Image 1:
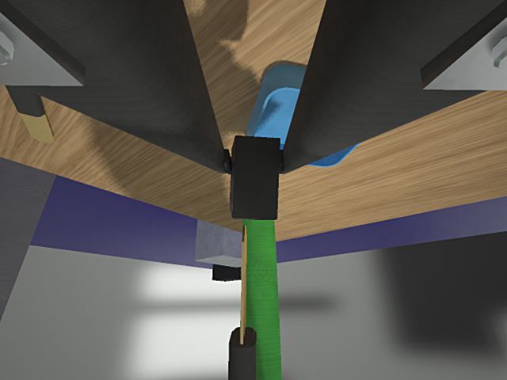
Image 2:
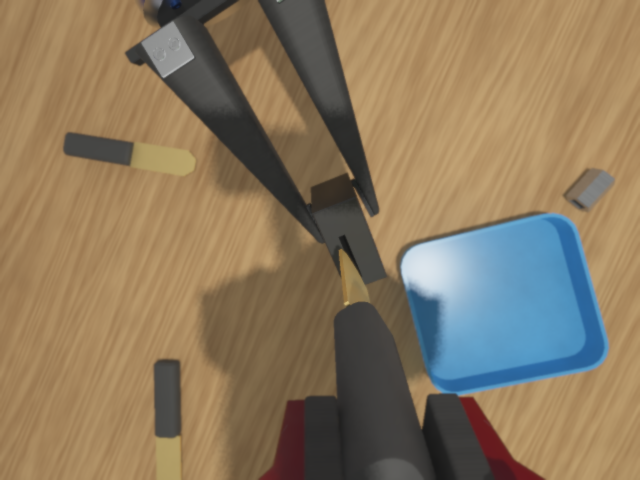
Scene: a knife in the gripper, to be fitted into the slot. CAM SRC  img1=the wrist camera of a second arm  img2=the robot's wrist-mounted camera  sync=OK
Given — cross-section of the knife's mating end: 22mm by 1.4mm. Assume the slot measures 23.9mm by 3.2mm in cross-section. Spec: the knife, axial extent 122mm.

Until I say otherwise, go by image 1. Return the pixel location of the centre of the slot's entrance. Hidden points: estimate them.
[245, 213]

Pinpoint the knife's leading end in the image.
[244, 225]

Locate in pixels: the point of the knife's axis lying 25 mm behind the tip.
[244, 270]

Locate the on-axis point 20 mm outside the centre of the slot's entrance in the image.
[243, 247]

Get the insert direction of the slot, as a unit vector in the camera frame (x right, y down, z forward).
[0.03, -1.00, -0.02]

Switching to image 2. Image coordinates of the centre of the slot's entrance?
[350, 257]

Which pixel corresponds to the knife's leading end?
[351, 263]

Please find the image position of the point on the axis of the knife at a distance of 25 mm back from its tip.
[355, 286]

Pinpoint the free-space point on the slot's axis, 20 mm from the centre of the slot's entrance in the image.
[355, 279]

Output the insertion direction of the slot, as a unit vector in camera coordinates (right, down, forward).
[-0.04, -0.42, 0.90]

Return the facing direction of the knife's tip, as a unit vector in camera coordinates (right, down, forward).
[0.01, -0.30, 0.95]

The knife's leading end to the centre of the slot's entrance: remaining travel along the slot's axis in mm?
7.1 mm

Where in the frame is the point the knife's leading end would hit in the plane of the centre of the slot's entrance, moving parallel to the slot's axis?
[350, 256]

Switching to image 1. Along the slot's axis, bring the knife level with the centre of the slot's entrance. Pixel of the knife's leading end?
[245, 213]

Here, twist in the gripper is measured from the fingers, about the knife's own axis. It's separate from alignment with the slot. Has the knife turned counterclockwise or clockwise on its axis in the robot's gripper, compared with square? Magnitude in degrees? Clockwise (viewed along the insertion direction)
31.7° counterclockwise

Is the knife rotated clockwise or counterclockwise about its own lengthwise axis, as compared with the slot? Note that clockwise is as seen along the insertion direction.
counterclockwise

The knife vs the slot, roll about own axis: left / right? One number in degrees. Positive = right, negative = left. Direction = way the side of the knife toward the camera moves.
-9.4

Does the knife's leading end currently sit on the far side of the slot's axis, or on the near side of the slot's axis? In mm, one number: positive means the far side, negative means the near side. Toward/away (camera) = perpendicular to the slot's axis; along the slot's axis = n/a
-0.5

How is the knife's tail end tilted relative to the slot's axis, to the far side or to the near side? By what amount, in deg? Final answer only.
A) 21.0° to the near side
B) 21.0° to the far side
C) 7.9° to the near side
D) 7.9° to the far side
C

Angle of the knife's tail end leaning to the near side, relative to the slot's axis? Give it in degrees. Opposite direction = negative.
7.9

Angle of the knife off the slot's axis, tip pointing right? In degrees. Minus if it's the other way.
-1.1
